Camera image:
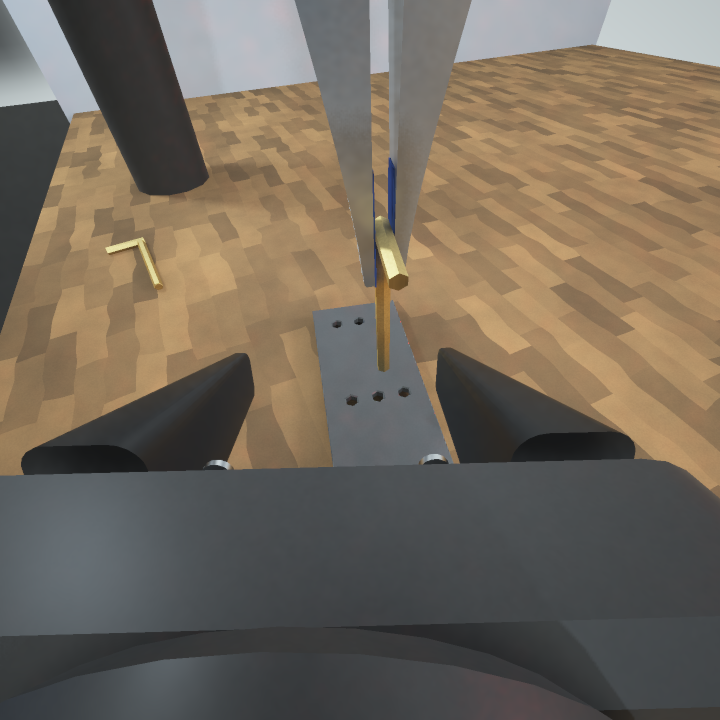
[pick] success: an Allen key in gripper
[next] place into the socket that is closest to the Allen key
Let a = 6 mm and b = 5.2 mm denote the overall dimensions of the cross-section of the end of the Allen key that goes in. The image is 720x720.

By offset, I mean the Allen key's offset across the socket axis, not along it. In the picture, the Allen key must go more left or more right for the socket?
More left
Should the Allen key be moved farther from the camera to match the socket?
No
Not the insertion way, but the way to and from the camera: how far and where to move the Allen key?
3.3 mm closer to the camera
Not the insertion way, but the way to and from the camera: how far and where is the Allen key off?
3.3 mm too far from the camera
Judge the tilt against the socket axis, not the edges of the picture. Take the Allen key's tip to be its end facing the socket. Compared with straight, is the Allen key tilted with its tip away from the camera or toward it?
It's tilted with its tip away from the camera.
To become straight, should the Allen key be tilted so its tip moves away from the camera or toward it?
It should be tilted so its tip moves toward the camera.
